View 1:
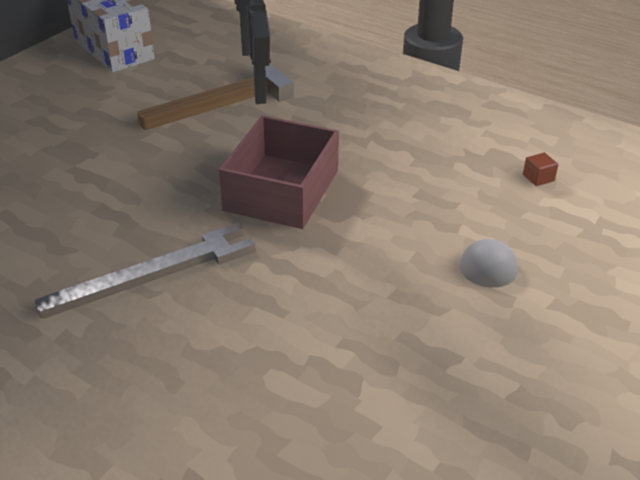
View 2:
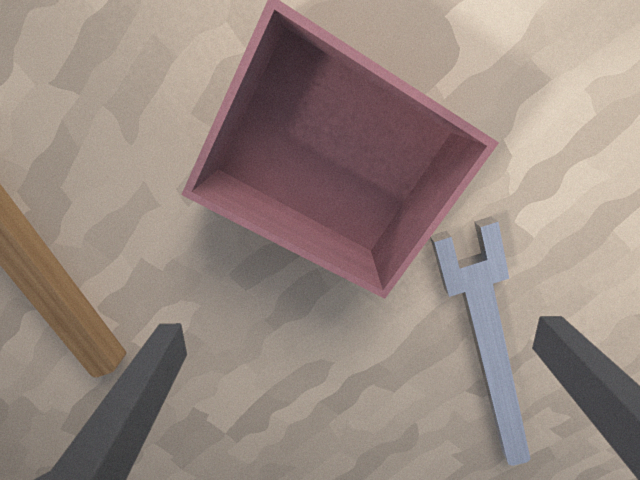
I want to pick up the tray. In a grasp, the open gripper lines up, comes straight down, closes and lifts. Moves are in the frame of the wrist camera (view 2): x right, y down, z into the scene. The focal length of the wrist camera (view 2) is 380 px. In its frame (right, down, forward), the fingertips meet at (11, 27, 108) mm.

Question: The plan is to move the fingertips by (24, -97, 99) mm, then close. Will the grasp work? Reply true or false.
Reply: true
